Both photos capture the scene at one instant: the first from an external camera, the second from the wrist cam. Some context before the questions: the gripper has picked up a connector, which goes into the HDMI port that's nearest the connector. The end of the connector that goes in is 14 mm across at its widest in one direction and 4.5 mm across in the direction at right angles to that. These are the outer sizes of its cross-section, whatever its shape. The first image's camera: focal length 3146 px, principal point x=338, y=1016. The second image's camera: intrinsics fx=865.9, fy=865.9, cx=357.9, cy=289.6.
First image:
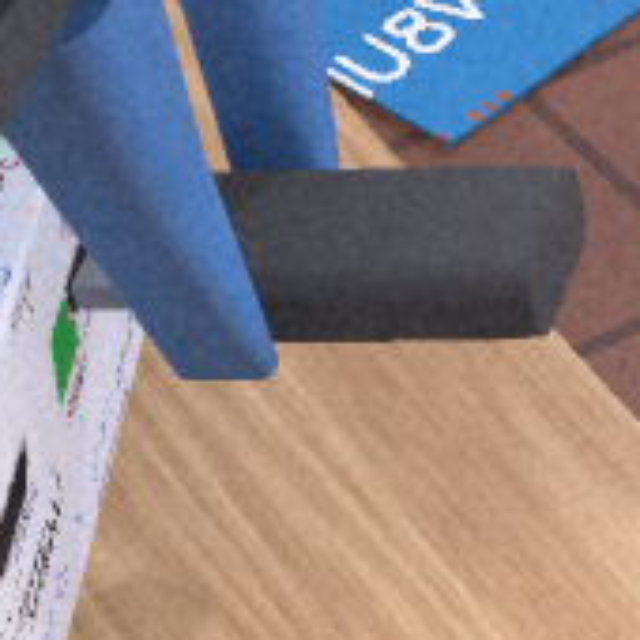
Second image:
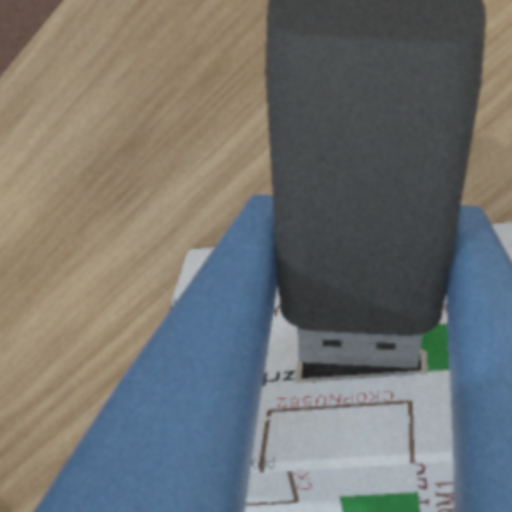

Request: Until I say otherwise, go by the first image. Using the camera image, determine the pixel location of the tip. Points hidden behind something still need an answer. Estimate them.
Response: x=99, y=258
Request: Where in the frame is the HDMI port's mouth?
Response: x=82, y=257
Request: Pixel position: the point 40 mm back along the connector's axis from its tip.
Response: x=495, y=252
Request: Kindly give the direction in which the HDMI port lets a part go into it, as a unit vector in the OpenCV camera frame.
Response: [-0.99, -0.09, 0.11]
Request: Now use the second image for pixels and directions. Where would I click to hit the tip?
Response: x=358, y=350
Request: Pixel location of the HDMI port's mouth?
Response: x=361, y=361
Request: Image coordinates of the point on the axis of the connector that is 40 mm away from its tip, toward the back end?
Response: x=373, y=70
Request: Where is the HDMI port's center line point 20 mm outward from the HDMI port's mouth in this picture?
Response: x=339, y=221
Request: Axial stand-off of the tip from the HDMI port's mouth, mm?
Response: 1.6 mm
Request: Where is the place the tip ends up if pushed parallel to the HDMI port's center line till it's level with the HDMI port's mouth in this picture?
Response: x=360, y=361
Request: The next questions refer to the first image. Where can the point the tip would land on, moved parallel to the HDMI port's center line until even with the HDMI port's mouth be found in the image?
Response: x=82, y=257
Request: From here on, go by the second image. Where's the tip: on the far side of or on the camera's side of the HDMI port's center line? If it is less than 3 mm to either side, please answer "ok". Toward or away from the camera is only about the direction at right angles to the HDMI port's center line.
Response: ok
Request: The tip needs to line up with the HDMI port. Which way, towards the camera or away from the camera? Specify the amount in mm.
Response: towards, 0.1 mm
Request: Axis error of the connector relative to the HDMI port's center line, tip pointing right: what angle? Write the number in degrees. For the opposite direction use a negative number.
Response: -7
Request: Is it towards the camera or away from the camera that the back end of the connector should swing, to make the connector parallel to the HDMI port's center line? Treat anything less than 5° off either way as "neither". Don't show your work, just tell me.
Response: away
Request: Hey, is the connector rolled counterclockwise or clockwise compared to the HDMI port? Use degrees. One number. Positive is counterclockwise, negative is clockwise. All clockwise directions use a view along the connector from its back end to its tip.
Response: -2
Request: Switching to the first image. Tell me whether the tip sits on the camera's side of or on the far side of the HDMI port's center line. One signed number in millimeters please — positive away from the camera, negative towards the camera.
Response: 0.1
